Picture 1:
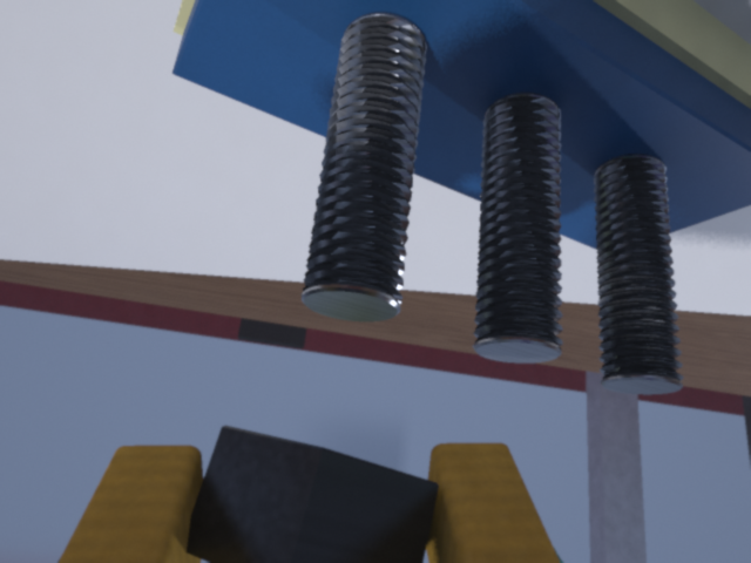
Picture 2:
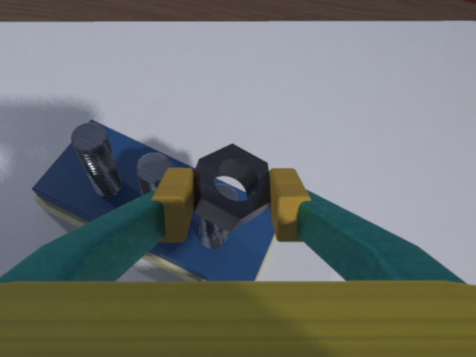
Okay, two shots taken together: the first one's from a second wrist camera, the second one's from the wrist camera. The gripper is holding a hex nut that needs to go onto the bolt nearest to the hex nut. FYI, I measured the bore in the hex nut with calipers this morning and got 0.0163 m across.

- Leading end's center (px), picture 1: [333, 458]
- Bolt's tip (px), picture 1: [350, 307]
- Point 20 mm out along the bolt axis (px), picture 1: [333, 441]
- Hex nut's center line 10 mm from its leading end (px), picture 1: [310, 542]
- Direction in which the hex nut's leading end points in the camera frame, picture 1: [0.25, -0.90, 0.35]
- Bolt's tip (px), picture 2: [221, 198]
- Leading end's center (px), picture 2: [226, 195]
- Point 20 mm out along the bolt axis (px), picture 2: [226, 177]
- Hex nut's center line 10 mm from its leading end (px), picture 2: [233, 183]
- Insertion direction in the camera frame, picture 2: [-0.14, 0.46, 0.88]
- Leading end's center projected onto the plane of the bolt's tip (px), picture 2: [220, 217]
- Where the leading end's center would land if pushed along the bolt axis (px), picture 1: [354, 288]
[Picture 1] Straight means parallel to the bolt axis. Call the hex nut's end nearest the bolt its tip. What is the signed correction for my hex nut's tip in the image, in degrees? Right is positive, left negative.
-9°
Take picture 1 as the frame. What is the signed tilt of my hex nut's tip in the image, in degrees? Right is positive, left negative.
9°
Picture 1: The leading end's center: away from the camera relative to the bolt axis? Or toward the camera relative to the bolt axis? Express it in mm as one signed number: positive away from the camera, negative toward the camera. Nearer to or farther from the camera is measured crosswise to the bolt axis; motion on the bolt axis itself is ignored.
-9.0
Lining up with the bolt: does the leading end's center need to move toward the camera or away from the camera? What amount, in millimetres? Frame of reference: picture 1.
Away, 9.0 mm
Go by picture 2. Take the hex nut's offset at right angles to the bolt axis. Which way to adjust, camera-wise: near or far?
Far.
